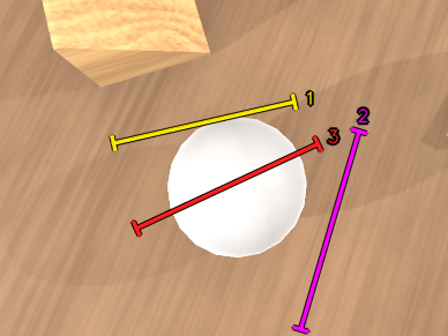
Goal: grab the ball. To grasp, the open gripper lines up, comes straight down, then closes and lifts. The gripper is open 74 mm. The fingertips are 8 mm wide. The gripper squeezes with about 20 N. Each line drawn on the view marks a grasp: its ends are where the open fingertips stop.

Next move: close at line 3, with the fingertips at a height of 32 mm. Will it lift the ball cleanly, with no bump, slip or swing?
Yes
